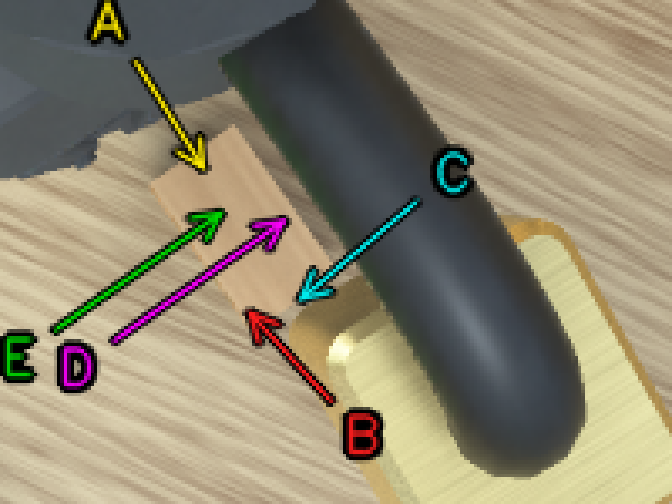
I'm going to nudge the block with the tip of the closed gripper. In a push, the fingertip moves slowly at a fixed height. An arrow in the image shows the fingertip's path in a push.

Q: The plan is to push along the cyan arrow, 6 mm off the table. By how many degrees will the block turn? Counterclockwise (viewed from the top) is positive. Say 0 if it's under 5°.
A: -44
